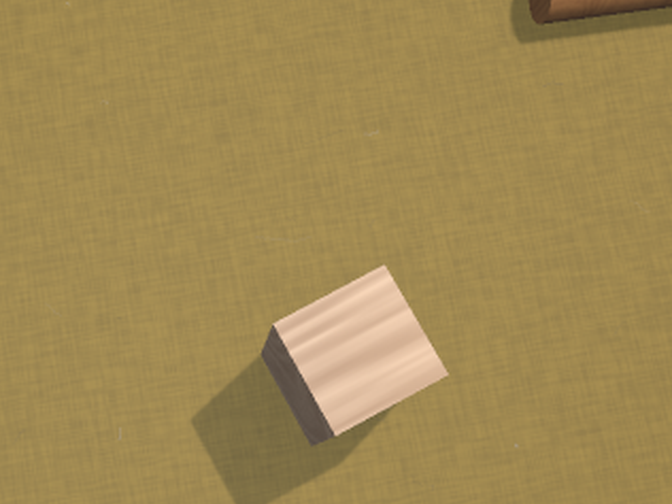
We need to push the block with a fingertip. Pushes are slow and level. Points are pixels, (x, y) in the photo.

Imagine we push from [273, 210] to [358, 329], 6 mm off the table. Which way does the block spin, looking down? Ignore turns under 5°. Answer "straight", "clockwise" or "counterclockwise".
clockwise
